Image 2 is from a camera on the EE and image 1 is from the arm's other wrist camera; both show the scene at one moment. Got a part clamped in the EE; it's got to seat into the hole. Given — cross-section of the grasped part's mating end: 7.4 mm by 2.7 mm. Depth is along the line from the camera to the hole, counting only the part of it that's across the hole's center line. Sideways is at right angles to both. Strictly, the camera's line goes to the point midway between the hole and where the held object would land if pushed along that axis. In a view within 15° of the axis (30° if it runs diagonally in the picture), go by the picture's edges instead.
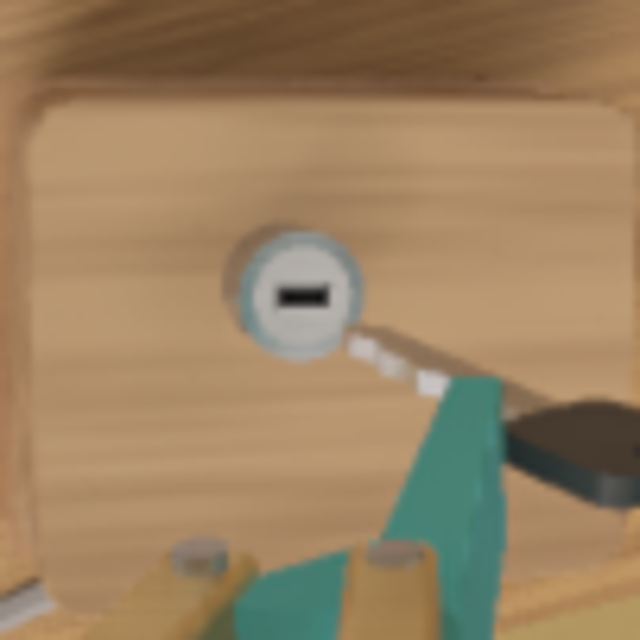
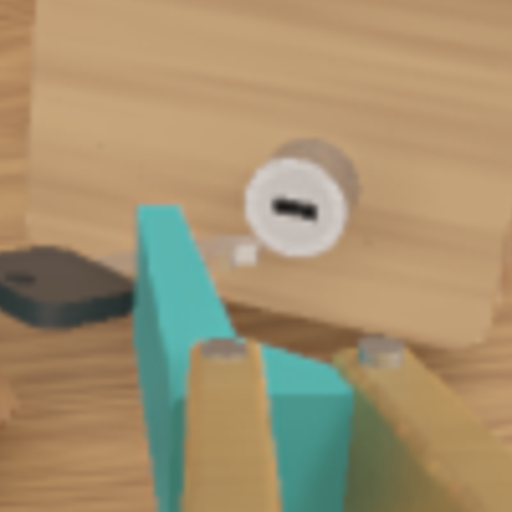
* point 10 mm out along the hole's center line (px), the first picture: (321, 308)
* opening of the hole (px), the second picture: (294, 208)
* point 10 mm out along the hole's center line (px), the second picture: (278, 230)
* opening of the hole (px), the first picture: (302, 296)
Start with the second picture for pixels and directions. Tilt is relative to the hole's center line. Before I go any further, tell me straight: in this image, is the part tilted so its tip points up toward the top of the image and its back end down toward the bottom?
No
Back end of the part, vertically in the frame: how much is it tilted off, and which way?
10°, up
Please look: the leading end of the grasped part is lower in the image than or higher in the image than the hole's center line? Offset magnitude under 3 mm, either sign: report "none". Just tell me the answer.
none
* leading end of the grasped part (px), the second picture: (257, 247)
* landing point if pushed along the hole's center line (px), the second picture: (293, 199)
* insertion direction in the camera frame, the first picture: [-0.41, -0.16, 0.90]
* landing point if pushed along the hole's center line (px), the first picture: (305, 307)
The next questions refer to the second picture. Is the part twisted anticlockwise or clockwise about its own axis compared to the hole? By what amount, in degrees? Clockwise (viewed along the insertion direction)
Unclear from this view: probably between 25 degrees clockwise and 4 degrees anticlockwise. A closer look or another angle would help.
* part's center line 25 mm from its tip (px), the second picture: (145, 268)
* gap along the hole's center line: 21 mm
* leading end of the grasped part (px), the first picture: (348, 334)
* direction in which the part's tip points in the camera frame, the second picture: [0.74, -0.07, 0.67]
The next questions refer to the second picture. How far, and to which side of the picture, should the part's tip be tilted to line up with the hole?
24° to the left
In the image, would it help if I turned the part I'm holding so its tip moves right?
No
